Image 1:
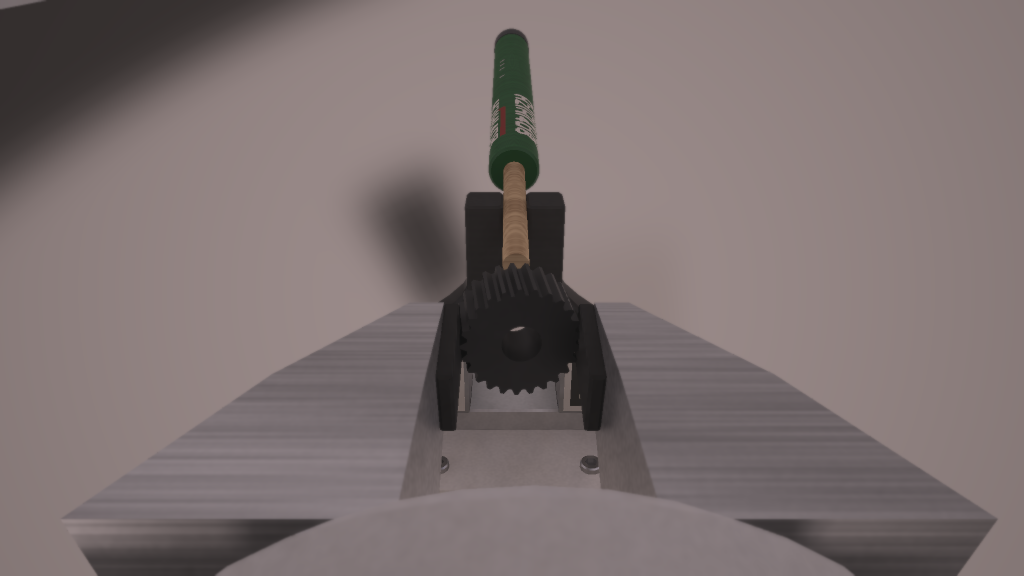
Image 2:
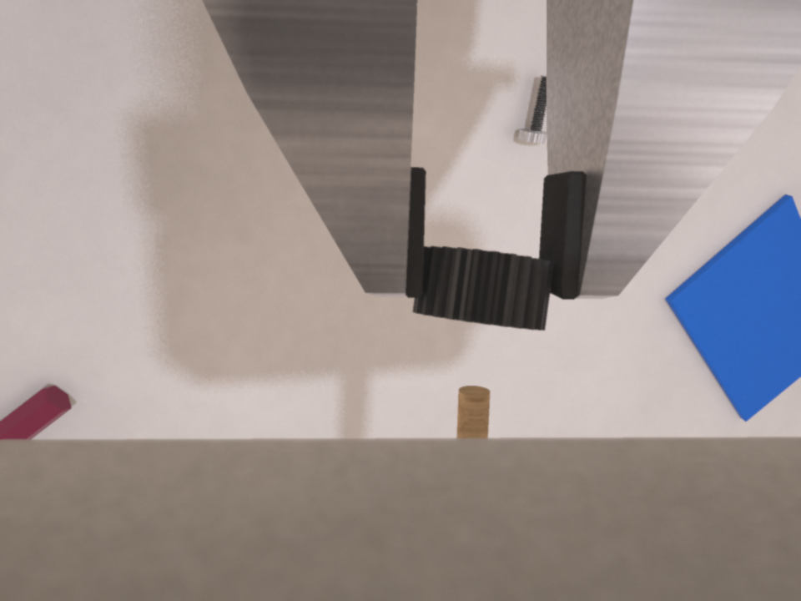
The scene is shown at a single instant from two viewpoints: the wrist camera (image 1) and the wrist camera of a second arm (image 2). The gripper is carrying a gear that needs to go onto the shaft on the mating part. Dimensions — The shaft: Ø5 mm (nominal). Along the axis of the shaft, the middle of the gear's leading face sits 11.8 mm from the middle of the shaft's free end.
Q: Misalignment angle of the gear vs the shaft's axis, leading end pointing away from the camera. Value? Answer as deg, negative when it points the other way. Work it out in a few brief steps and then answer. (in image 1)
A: If it were straight, the gear would be seen about 38° from end-on
It's seen about 30° from end-on
Its back end leans 38 - 30 = 8° toward the camera, so its leading end points away from the camera
Answer: 8
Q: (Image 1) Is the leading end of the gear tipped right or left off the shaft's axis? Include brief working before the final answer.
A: Leading end at (514, 314)
10 mm back along its center line: (522, 344)
If it were straight, that would be at (514, 352)
The difference has a component of 7.6 px right
At about 6.21 px/mm, that's 7.6 / 6.21 = 1.2 mm
Its back end leans asin(1.2 / 10) = 7° that way, so its leading end points left
Answer: left
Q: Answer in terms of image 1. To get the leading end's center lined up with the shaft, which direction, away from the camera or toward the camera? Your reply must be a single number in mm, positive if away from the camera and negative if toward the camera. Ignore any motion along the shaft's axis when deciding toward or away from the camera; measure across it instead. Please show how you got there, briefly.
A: Image 1: leading end at (514, 314), shaft at (516, 264)
Image 2: leading end at (477, 320), shaft at (474, 390)
Let g be the gap along the axis, d the offset away from image 1's camera, and s the offset to the right in image 1
s ≈ -0.5 mm
In image 1 it looks 8.6 mm out along the axis: 0.55 g + 0.83 d = 8.6
In image 2 it looks 10.4 mm out along the axis: 0.95 g - 0.31 d + 0.07 s = 10.4
Solving: g = 11.8 mm, d = 2.5 mm
Answer: -2.5
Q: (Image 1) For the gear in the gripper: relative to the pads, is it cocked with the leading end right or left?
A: left
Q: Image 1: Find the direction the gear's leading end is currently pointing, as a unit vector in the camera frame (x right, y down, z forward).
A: [-0.12, -0.45, 0.88]
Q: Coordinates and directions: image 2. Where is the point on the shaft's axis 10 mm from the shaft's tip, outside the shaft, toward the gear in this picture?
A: (477, 329)
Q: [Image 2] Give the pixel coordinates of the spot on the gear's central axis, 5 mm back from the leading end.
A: (482, 288)
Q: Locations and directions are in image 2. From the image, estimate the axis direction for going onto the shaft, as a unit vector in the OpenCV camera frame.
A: [-0.02, 0.99, 0.16]
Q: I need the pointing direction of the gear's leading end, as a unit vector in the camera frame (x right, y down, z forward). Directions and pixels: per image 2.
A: [-0.13, 0.99, 0.01]
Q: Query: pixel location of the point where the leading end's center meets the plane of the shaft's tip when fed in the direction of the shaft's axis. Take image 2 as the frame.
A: (474, 396)
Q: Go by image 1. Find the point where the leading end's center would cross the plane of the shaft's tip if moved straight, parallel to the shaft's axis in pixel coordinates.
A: (513, 276)
